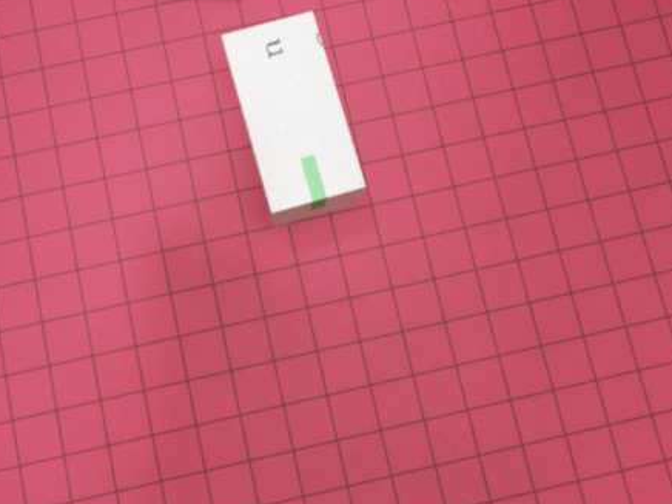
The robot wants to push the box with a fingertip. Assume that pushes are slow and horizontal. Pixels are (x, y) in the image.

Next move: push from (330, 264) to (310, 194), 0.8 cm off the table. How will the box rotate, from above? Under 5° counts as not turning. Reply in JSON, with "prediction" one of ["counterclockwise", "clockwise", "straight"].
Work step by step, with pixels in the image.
In the image, it goes mostly up.
The center of mass is at (292, 124). Projected to the push's height, it's at (292, 132).
The push's line passes through the center of mass.
Pushing up, through the center of mass, slides it with almost no turn.
Answer: {"prediction": "straight"}
